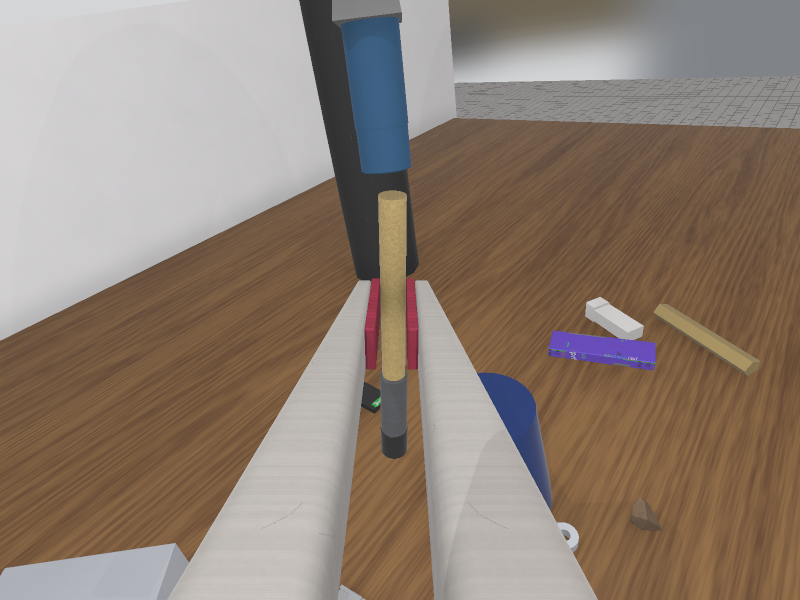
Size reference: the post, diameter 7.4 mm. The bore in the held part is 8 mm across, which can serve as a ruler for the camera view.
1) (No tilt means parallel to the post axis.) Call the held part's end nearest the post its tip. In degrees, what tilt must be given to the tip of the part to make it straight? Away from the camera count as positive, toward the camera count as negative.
+8°

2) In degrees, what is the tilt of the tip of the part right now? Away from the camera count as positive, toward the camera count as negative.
-8°

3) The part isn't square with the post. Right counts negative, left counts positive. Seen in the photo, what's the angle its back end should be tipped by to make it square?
-6°

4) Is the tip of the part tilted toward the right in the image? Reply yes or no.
yes

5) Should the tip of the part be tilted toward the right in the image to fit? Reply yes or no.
no

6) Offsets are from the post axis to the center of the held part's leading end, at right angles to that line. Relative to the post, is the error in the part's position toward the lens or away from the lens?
Toward the lens

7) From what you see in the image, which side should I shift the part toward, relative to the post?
The right

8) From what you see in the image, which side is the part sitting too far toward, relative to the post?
The left

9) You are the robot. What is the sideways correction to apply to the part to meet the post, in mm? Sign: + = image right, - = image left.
+1.4 mm
